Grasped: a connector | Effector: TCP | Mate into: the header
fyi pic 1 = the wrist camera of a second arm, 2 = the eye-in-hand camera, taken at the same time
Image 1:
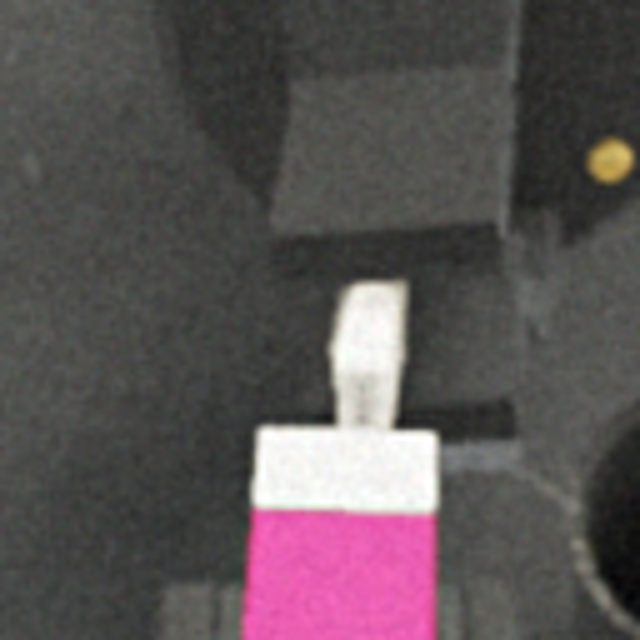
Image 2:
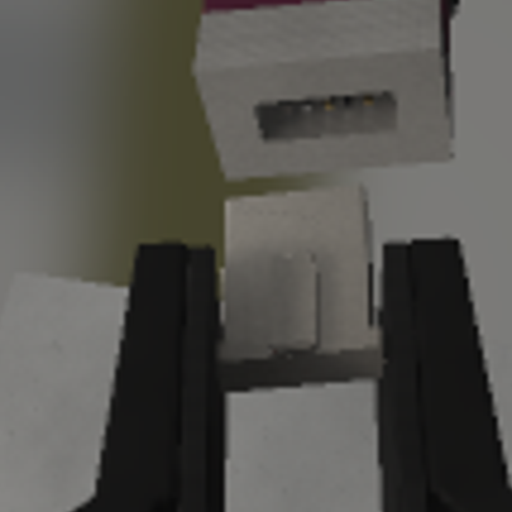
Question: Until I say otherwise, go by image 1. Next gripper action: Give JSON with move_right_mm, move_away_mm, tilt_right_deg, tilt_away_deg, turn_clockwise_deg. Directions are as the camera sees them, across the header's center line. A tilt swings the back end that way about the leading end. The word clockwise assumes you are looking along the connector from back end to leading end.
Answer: {"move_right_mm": -0.9, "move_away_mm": 2.6, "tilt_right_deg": -4, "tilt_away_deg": -3, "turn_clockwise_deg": -1}
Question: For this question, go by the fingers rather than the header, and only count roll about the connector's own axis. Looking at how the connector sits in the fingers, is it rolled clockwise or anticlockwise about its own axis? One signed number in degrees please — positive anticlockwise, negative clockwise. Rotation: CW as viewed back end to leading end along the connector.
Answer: 8
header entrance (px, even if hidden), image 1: (348, 520)
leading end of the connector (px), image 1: (362, 420)
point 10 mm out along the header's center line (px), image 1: (351, 442)
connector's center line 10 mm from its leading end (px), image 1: (372, 351)
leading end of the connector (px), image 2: (297, 205)
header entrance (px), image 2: (327, 117)
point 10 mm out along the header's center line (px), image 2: (323, 192)
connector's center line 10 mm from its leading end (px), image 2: (299, 291)
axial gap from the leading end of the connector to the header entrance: 10.4 mm
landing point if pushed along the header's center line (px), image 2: (302, 127)
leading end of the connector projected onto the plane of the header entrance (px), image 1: (358, 502)
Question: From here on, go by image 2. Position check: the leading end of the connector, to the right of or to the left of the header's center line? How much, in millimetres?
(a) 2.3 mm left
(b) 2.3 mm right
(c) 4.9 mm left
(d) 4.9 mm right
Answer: a
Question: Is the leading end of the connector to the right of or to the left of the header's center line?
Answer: left
